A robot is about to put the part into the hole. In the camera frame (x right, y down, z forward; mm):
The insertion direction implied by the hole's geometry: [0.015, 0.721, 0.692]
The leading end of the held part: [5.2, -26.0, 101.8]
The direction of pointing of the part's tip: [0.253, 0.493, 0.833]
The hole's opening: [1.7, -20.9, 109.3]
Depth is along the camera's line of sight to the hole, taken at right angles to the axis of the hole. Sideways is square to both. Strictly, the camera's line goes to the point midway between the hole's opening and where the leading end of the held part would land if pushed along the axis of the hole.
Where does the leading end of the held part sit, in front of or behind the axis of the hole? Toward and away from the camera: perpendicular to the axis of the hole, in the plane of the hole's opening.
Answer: in front
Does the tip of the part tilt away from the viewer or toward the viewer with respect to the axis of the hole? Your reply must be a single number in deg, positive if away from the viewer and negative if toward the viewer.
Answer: 15.9
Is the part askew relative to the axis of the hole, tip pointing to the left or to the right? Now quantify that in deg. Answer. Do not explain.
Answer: right, 13.4°
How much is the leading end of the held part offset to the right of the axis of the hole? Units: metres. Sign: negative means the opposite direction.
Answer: 0.0037
